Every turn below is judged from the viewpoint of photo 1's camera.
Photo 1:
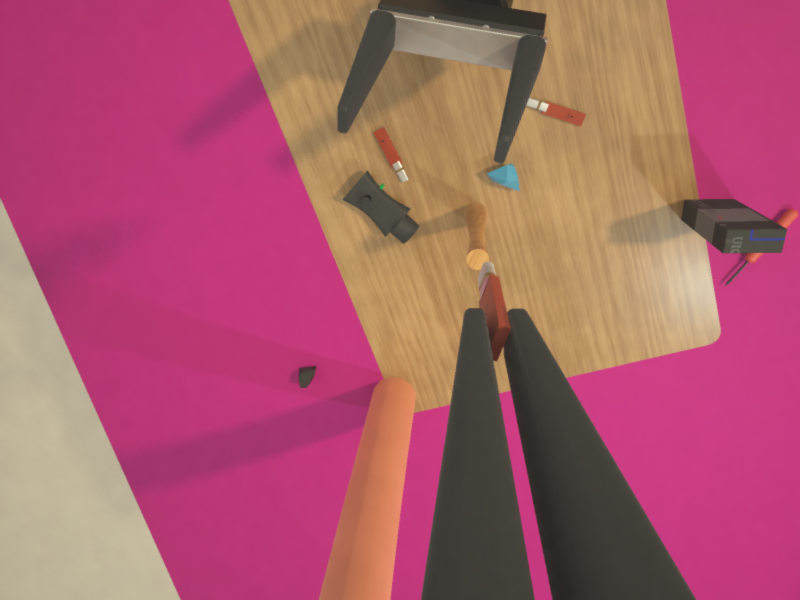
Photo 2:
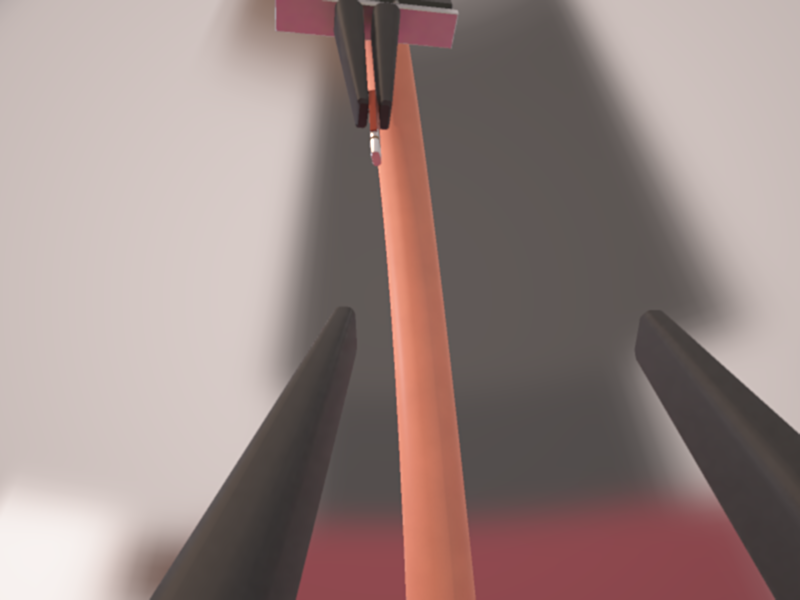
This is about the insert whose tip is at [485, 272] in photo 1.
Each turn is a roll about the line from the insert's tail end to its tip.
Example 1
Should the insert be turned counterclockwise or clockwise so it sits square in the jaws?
Counterclockwise
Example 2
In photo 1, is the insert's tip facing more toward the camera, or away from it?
Away
